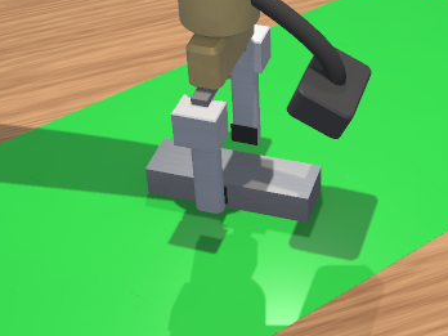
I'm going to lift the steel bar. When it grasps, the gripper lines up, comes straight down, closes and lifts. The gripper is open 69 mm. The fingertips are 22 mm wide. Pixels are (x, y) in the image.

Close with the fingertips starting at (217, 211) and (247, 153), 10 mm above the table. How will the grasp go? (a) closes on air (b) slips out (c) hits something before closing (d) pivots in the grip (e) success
e
